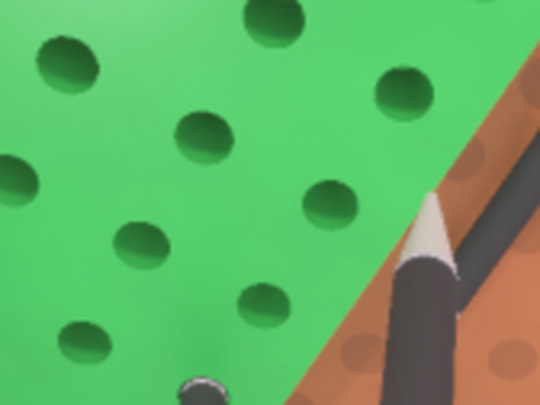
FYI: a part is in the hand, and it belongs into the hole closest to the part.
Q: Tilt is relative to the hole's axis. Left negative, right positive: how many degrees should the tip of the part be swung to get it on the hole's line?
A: -4°
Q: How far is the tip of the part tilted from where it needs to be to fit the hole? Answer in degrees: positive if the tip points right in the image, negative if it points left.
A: +4°
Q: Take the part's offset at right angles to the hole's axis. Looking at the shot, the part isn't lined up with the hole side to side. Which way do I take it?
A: Left
